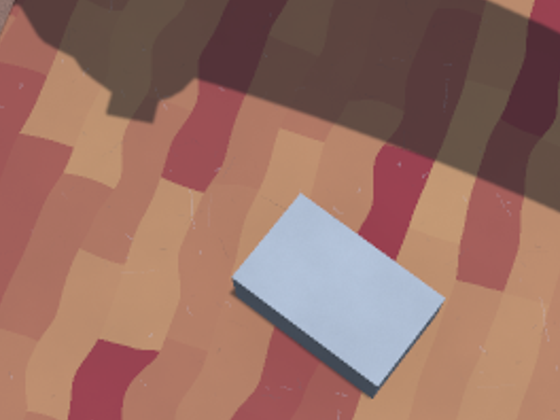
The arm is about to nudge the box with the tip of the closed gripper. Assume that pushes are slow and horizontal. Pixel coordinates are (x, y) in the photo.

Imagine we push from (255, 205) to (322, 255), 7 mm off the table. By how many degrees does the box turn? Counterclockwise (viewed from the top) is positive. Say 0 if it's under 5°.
-8
